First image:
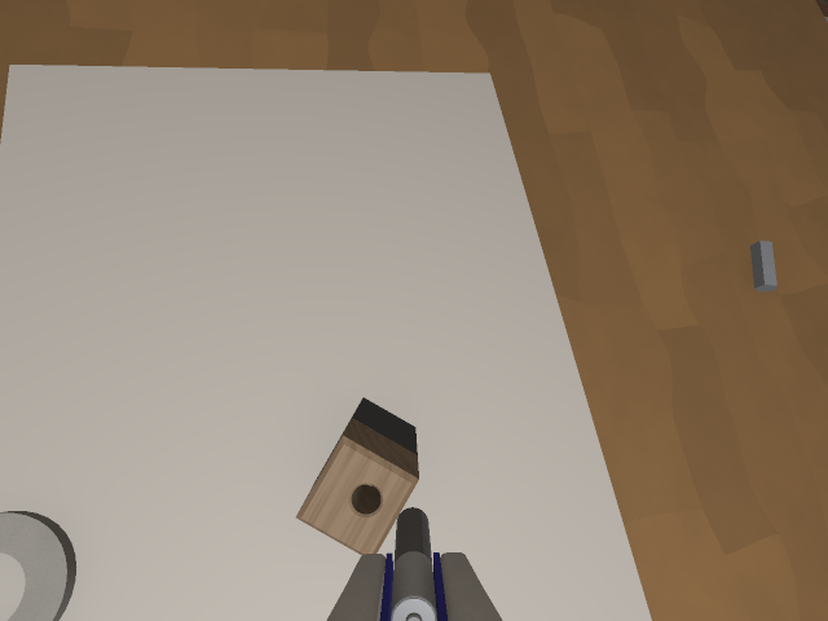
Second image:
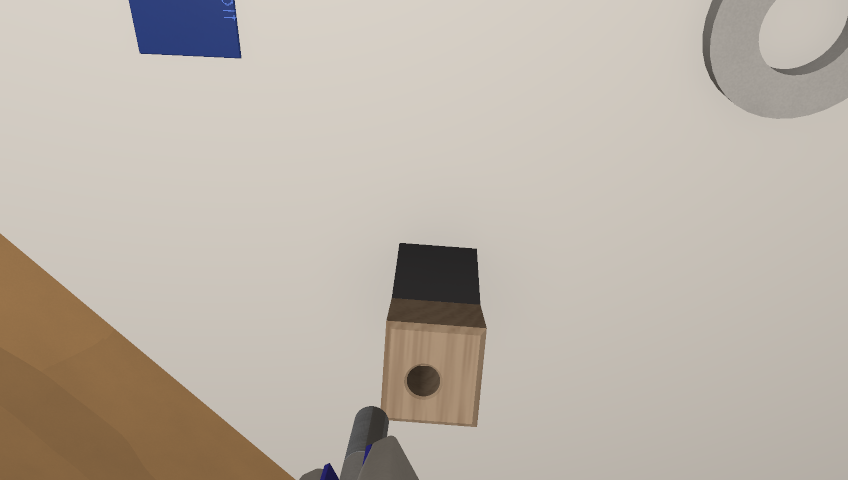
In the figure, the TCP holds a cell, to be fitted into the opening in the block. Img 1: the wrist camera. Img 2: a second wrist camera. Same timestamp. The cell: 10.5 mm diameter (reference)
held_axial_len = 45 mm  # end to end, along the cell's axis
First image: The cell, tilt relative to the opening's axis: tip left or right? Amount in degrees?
0°

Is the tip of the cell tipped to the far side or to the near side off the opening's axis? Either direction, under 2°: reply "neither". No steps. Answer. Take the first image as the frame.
neither
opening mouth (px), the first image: (366, 500)
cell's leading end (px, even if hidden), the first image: (412, 522)
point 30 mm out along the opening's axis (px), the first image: (355, 545)
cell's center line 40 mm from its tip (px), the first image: (413, 607)
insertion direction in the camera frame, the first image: [-0.01, 0.01, 1.00]
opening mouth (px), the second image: (423, 381)
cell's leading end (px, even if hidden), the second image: (371, 421)
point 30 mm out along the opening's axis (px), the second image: (421, 426)
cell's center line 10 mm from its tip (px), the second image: (368, 438)
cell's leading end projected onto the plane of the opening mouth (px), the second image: (376, 399)
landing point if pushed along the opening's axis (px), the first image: (412, 502)

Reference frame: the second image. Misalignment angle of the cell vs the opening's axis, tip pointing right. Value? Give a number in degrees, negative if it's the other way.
0
